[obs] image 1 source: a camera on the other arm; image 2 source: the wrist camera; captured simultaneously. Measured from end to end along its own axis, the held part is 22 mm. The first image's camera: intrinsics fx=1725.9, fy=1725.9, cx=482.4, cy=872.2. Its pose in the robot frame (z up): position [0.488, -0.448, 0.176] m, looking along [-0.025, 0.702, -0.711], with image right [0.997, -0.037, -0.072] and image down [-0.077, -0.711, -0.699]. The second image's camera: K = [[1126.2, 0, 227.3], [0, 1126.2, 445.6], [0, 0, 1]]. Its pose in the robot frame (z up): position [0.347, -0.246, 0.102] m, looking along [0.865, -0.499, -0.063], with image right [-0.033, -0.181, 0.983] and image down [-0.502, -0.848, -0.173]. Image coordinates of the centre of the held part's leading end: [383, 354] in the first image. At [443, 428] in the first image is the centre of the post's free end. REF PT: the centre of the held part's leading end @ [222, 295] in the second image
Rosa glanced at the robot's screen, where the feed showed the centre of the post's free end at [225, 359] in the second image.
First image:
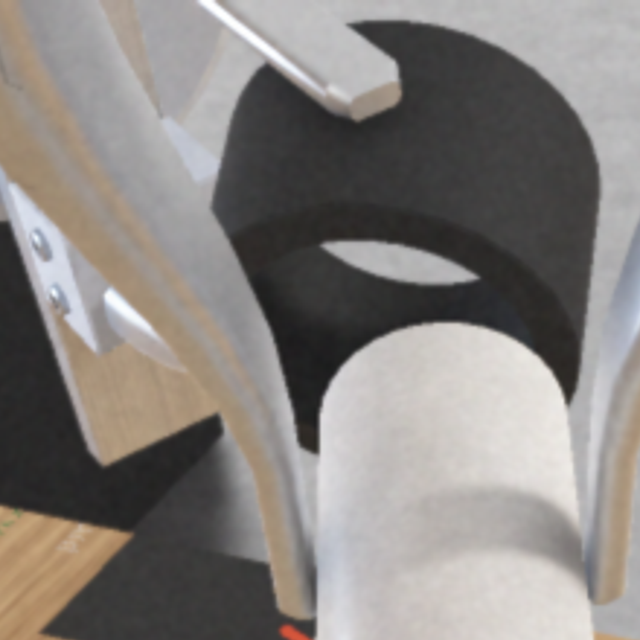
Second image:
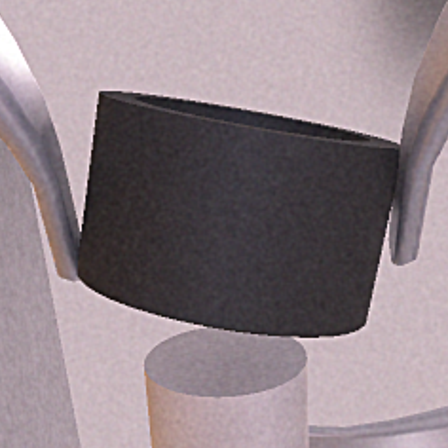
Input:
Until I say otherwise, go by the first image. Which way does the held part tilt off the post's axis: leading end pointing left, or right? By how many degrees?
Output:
Left, 9.1°

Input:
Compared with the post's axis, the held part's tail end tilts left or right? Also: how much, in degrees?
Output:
Right, 9.1°

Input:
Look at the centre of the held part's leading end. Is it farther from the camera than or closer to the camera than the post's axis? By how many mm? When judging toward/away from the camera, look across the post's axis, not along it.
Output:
Farther, 0.4 mm

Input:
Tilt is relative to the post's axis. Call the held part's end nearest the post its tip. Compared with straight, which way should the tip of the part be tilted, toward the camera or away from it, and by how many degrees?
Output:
Toward the camera, 13.6°

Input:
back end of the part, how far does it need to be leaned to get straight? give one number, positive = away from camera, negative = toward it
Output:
+13.6°
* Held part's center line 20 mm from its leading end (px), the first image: [412, 192]
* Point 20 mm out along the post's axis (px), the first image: [437, 294]
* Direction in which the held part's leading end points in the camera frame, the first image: [-0.11, 0.91, -0.40]
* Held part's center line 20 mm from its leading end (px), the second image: [250, 132]
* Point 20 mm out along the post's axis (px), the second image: [217, 215]
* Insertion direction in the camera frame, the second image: [0.05, 0.86, 0.50]
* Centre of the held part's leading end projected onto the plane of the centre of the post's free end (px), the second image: [226, 376]
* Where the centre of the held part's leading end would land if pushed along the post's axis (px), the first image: [385, 433]
